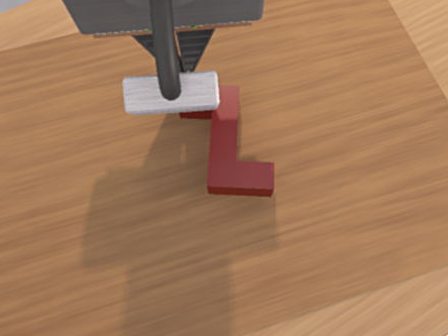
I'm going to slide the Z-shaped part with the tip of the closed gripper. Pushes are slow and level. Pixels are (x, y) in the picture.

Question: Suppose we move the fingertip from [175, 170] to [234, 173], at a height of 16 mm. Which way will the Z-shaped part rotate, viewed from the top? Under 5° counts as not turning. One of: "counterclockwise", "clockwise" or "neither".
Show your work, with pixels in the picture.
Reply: In the picture, it goes mostly right.
The center of mass is at [224, 139].
The push's line passes below the center of mass.
Pushing right, below the center of mass, turns it counterclockwise.
Answer: counterclockwise
